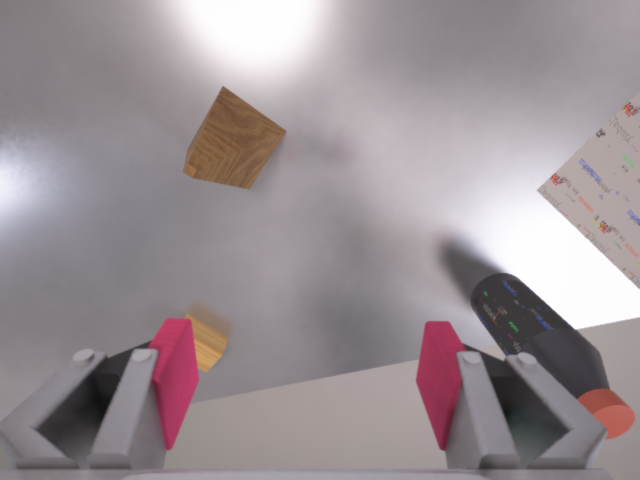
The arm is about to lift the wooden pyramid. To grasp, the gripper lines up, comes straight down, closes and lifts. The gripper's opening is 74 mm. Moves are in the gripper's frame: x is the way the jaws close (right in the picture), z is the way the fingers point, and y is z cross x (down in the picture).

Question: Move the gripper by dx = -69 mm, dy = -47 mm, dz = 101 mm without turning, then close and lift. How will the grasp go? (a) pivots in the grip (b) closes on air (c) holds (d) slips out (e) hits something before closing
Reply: c

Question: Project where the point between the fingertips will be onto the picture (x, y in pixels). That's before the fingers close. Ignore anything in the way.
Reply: (182, 153)

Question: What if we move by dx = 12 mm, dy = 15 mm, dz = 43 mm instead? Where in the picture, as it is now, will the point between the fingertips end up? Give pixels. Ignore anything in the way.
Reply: (336, 314)

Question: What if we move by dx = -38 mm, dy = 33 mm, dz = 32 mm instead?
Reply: (222, 362)
